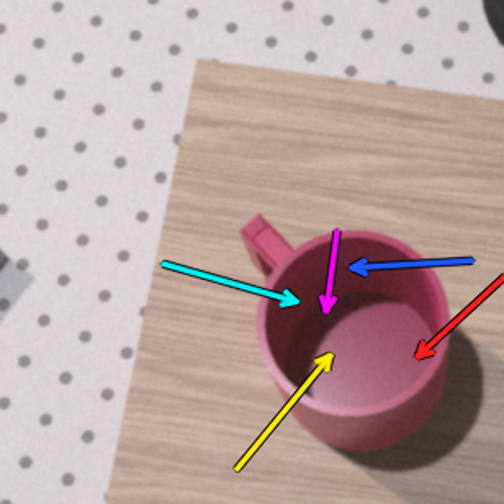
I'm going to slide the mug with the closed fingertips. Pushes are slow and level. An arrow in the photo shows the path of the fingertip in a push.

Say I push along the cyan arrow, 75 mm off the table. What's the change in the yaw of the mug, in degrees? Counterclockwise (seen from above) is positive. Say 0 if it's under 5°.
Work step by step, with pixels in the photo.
The push goes from [163, 263] to [296, 301].
In the photo, it goes mostly right.
The center of mass is at [349, 340]. Projected to the push's height, it's at [344, 314].
The push's line passes through the center of mass.
Pushing right, through the center of mass, slides it with almost no turn.
Answer: 0
